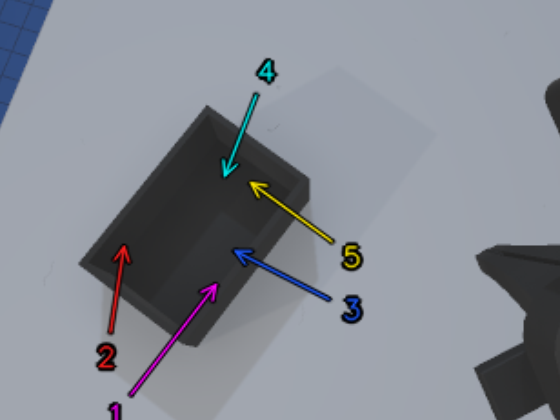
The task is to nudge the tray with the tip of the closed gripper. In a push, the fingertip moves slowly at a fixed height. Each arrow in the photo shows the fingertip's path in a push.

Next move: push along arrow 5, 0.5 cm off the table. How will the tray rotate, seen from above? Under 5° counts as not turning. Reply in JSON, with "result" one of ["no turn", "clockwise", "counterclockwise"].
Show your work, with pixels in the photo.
The push goes from [331, 241] to [251, 183].
In the photo, it goes mostly left.
The center of mass is at [203, 231]. Projected to the push's height, it's at [206, 235].
The push's line passes above the center of mass.
Pushing left, above the center of mass, turns it counterclockwise.
Answer: {"result": "counterclockwise"}
